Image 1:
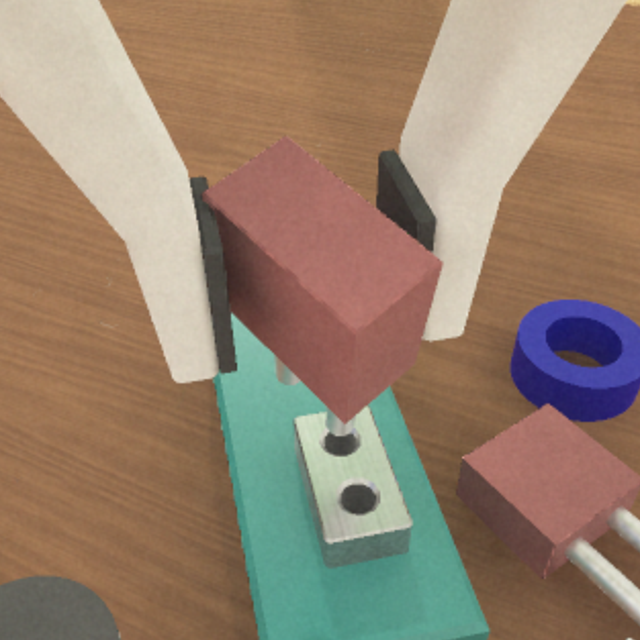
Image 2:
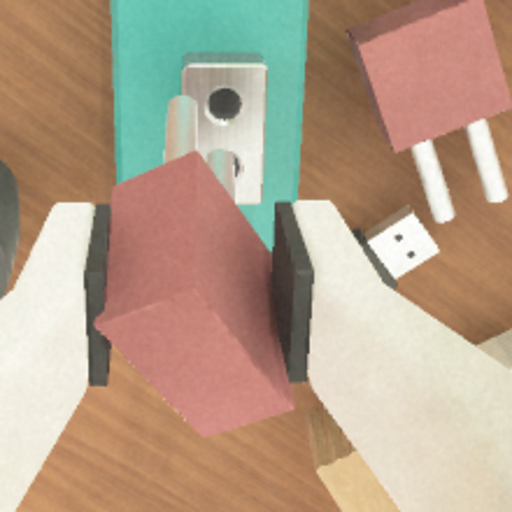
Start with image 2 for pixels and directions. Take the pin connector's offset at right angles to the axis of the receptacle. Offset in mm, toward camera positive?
6.1 mm
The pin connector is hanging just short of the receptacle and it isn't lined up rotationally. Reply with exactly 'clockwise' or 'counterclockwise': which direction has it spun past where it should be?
counterclockwise
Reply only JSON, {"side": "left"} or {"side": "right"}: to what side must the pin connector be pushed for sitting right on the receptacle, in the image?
{"side": "right"}
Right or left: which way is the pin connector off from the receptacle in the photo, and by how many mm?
Left, 3.7 mm
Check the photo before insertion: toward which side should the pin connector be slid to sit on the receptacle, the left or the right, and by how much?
The right, 3.7 mm
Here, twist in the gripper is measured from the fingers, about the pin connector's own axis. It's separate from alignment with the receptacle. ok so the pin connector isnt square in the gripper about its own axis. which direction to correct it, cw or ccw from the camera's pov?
cw
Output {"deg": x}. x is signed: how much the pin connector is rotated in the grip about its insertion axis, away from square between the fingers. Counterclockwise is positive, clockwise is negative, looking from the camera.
{"deg": 31}
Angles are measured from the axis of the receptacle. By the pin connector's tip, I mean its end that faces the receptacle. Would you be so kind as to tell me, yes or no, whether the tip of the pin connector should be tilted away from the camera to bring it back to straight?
Yes
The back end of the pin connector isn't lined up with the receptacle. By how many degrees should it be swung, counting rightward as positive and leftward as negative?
+5°
